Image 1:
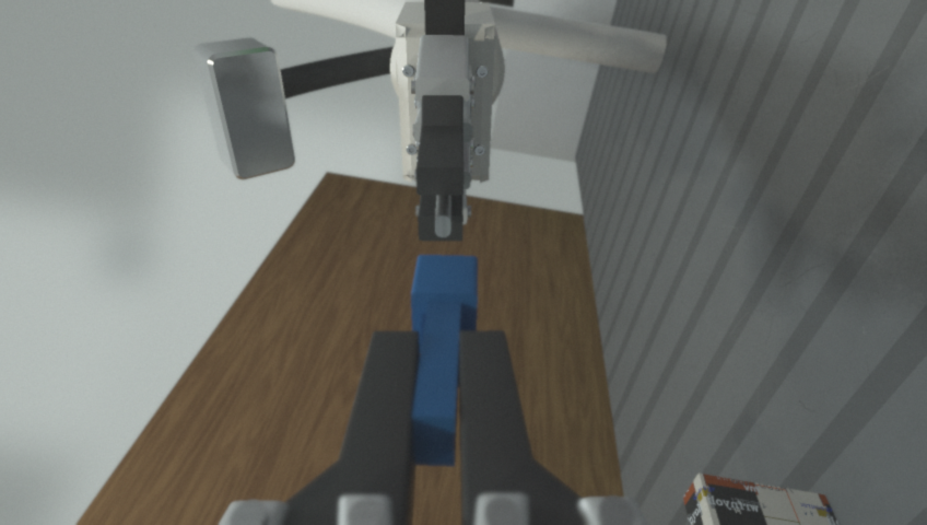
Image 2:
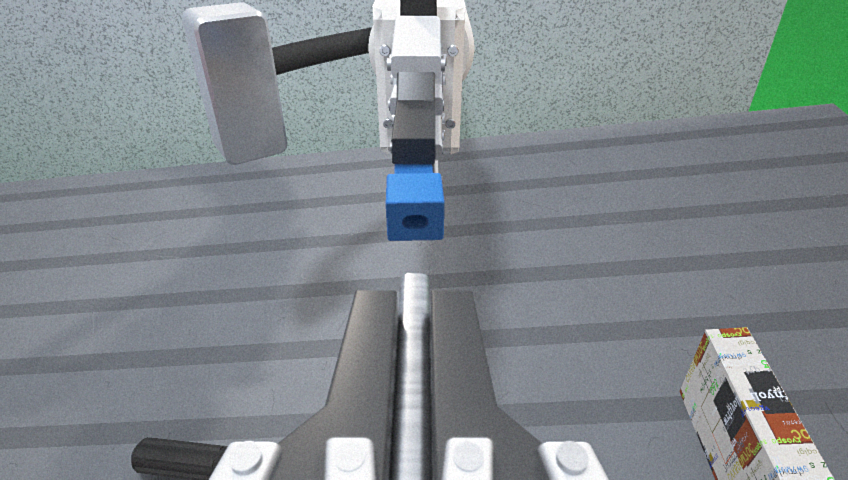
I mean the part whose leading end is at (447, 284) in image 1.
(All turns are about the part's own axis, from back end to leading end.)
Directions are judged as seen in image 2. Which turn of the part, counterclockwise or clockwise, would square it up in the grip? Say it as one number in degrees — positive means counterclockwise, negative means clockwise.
0

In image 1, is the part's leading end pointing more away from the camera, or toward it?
away
